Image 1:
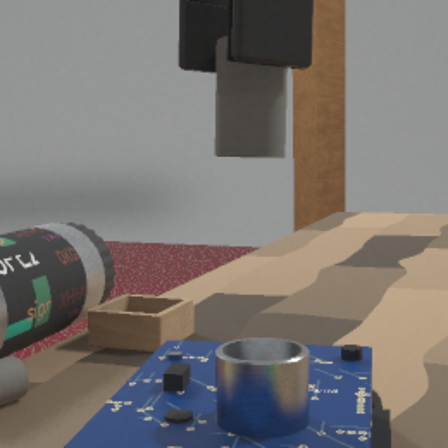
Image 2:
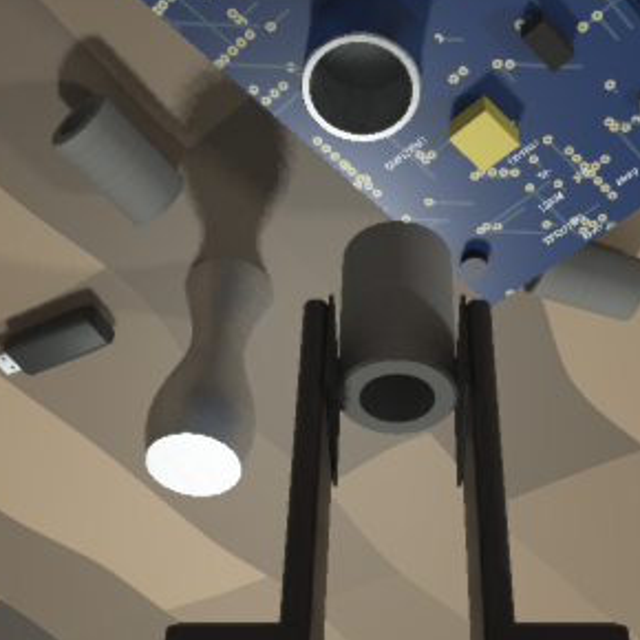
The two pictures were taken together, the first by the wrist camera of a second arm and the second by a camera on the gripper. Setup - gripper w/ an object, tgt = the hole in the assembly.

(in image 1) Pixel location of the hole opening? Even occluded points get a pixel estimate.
(261, 349)
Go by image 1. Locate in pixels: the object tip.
(249, 156)
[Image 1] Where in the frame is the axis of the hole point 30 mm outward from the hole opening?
(259, 220)
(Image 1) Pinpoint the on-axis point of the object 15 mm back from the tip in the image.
(251, 92)
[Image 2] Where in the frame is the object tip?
(397, 262)
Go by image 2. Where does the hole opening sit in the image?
(360, 90)
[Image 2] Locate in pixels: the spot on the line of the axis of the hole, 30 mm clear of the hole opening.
(351, 189)
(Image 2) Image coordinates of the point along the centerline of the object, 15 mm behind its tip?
(397, 334)
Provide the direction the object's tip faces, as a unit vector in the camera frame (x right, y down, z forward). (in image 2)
[0.00, -0.76, 0.65]
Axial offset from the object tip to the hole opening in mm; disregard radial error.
44.0 mm
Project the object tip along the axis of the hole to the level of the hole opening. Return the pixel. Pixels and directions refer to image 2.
(404, 107)
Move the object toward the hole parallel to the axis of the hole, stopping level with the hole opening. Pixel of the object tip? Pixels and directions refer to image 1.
(252, 340)
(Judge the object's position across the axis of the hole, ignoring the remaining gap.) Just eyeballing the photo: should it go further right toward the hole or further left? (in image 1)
It should go further right.
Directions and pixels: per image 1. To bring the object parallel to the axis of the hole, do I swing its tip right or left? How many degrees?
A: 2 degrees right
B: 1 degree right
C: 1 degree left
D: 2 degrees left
A
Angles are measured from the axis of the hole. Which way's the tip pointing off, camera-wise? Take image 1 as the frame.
Toward the camera.
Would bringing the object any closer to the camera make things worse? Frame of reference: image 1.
No
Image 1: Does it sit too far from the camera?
Yes.
